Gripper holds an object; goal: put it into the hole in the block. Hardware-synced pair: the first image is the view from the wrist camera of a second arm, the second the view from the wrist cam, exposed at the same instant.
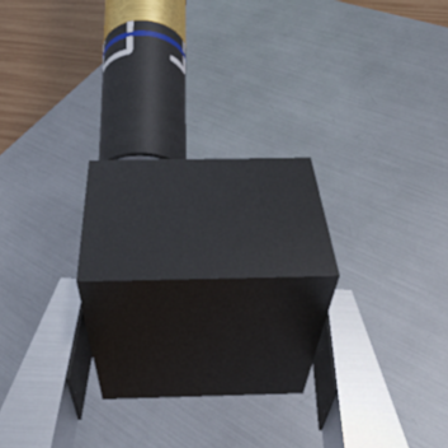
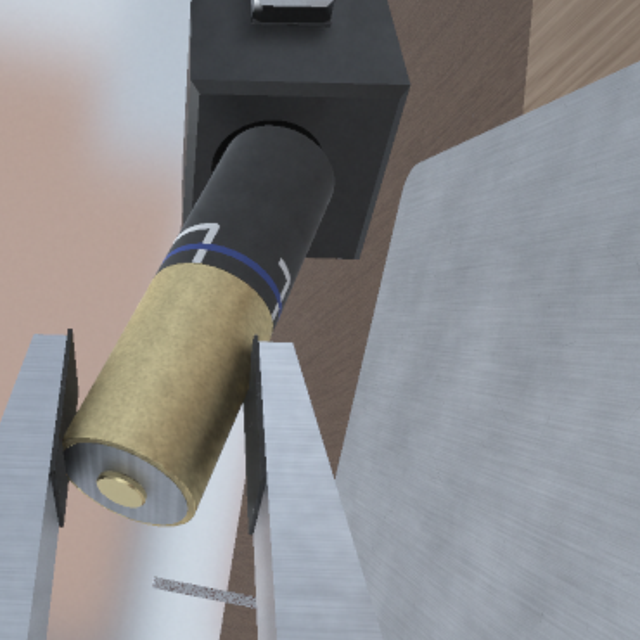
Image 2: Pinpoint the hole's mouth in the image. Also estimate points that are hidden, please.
[267, 167]

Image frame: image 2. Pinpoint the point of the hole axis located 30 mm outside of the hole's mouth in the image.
[275, 274]

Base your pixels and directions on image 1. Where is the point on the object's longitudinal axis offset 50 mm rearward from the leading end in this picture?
[145, 6]

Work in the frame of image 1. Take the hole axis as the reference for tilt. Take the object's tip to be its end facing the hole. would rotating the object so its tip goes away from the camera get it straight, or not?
no

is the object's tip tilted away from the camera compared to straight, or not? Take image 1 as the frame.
yes

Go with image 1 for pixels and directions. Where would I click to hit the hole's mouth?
[180, 212]

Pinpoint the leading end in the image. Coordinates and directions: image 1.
[142, 177]

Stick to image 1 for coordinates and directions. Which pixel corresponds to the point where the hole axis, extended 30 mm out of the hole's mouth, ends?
[177, 130]

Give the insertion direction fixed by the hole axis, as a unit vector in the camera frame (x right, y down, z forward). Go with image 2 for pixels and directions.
[0.04, -0.79, 0.62]

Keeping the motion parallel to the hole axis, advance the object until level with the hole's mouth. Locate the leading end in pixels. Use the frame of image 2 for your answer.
[274, 131]

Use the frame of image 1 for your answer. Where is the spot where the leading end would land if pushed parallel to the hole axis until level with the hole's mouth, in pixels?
[141, 214]

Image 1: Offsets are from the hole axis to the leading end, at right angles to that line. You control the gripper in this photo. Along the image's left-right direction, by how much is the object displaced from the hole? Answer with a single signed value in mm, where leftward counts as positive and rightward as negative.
+8.7 mm

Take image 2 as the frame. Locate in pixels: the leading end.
[278, 173]

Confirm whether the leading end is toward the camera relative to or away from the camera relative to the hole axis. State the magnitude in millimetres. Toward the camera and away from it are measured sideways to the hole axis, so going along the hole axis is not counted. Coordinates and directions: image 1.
away, 0.6 mm

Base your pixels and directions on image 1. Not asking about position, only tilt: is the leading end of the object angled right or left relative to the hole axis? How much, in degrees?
left, 0.9°
